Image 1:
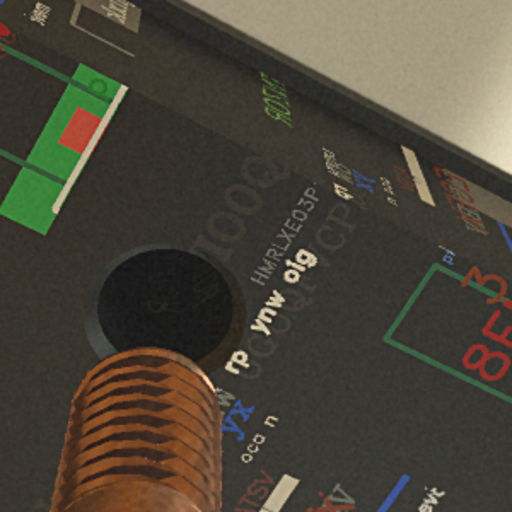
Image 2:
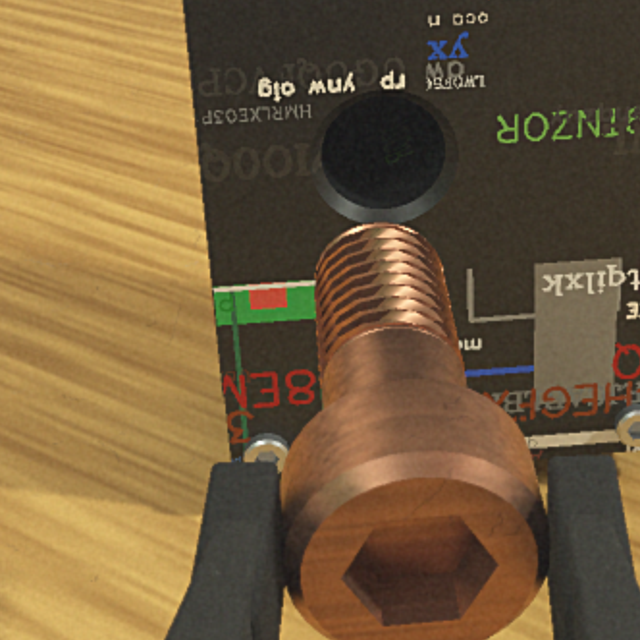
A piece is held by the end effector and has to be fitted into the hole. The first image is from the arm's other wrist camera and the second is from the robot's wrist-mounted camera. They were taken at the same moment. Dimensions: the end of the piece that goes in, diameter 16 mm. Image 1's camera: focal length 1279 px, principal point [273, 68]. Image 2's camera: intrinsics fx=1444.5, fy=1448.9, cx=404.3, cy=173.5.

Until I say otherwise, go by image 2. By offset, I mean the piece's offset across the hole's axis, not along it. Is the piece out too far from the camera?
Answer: Yes
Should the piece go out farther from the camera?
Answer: No
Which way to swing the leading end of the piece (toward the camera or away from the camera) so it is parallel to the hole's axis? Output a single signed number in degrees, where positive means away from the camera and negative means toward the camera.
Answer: 1
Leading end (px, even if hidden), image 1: [147, 408]
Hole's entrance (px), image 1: [165, 316]
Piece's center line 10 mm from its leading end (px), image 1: [141, 466]
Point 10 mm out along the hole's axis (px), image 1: [162, 359]
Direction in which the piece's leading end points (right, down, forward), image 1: [-0.04, -0.32, 0.95]
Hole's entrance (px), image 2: [384, 158]
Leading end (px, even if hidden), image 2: [377, 275]
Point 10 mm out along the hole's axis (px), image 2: [390, 192]
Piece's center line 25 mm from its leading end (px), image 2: [395, 398]
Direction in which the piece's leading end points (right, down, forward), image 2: [-0.09, -0.46, 0.88]
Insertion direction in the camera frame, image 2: [-0.09, -0.44, 0.89]
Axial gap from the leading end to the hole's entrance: 26.0 mm
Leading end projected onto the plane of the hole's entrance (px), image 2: [363, 179]
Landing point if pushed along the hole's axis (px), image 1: [155, 287]
